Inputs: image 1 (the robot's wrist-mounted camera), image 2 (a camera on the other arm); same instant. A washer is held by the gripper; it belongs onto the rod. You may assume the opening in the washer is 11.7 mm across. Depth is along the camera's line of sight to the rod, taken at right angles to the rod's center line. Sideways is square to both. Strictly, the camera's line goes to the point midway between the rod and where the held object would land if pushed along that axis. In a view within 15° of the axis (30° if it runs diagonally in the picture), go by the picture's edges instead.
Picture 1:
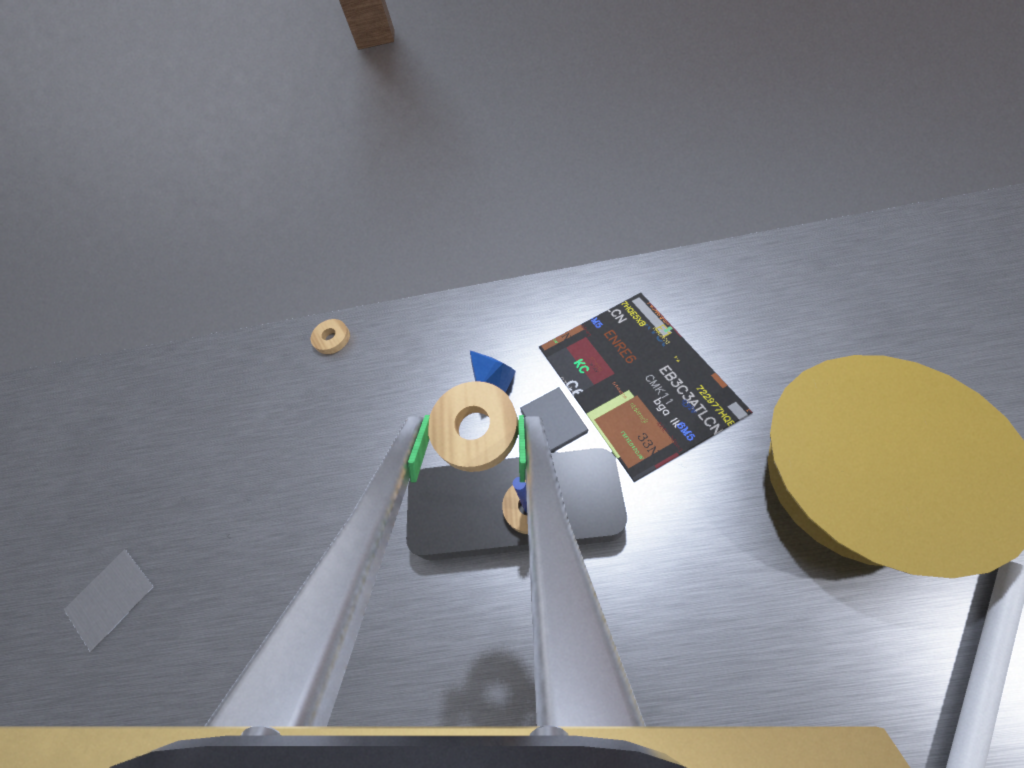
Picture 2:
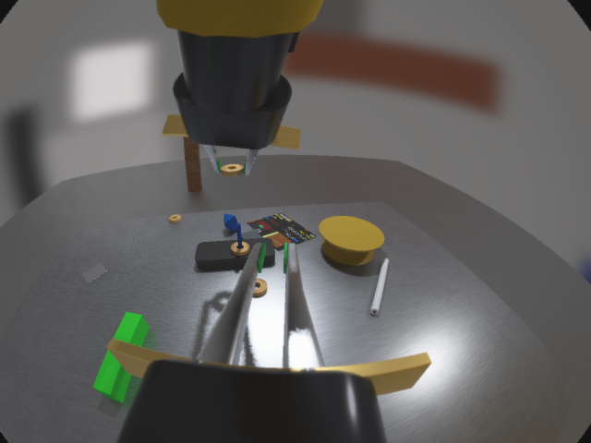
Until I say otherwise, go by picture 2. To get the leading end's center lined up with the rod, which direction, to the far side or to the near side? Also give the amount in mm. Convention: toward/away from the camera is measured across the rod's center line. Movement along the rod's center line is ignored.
Far side, 5 mm
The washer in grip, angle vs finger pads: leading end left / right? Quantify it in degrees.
Unclear from this view: somewhere between 16° left and 30° right. I'd look again from closer, or from another side.
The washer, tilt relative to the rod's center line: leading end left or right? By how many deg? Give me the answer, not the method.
0°
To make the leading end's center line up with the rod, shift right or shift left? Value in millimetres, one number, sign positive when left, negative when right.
-5
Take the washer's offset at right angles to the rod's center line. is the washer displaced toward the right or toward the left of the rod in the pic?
toward the left
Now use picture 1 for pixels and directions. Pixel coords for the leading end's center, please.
(476, 429)
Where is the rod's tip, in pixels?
(519, 483)
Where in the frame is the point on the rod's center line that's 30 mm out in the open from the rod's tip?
(510, 462)
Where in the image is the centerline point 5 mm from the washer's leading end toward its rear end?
(472, 424)
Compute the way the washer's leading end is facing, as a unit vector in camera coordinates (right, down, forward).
[0.14, 0.42, 0.90]
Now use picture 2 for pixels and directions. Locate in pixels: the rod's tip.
(238, 224)
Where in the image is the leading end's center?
(232, 172)
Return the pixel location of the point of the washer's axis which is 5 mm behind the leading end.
(232, 168)
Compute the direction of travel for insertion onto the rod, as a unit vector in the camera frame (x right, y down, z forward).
[-0.06, 0.87, 0.49]
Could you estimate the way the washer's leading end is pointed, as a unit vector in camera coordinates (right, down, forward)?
[-0.07, 0.83, 0.56]
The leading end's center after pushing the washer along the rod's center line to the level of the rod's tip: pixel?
(235, 226)
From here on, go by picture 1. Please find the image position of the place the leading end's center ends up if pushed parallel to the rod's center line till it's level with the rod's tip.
(509, 495)
